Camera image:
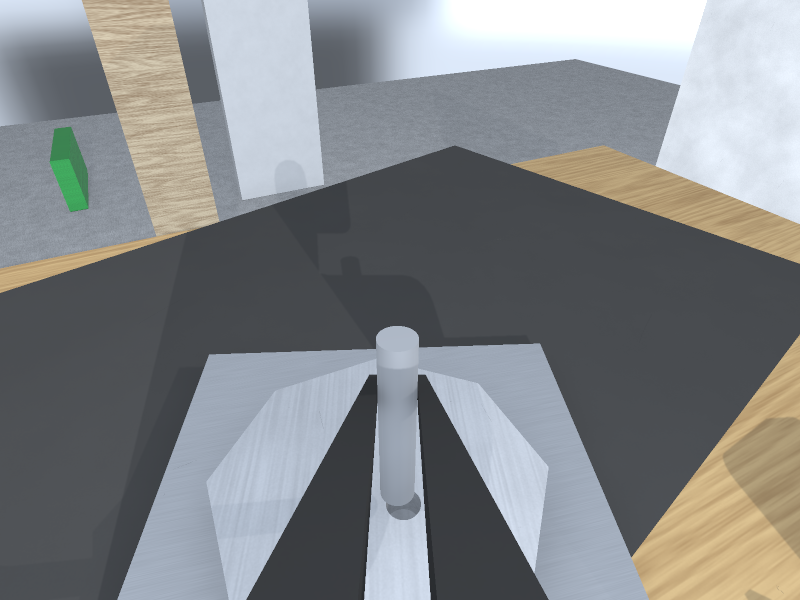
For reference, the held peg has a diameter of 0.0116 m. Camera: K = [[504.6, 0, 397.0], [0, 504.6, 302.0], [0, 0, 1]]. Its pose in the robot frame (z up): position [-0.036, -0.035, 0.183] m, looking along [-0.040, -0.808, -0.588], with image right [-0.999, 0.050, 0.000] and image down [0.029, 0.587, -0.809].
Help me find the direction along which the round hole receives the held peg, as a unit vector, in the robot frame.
[0.00, 0.00, -1.00]

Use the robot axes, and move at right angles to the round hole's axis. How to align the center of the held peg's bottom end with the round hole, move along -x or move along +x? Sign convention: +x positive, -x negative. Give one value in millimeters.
-2

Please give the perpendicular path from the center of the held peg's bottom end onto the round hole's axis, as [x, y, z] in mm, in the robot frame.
[-2.1, 0.5, 0.0]

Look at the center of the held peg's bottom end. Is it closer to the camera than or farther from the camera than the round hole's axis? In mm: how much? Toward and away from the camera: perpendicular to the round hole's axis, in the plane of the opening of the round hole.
0 mm

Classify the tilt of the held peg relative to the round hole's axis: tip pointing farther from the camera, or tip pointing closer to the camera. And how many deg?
closer, 3°

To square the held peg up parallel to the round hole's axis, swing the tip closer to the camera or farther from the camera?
farther

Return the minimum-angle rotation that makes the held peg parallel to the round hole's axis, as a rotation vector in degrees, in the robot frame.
[-3, 0, 0]

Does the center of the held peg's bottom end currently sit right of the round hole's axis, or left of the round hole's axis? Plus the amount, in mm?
left, 2 mm

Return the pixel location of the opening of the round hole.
(403, 503)

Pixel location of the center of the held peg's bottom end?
(397, 491)

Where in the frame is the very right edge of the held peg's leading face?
(414, 491)

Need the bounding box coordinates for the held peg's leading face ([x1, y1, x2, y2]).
[380, 476, 414, 506]

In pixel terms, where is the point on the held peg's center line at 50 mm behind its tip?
(397, 379)

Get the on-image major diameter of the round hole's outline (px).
35 px

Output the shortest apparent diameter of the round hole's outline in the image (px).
32 px

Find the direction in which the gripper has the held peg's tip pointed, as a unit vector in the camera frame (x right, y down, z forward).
[0.00, 0.84, 0.55]

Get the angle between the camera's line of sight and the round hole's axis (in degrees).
32°

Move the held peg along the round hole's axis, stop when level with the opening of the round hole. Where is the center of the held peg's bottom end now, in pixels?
(397, 502)
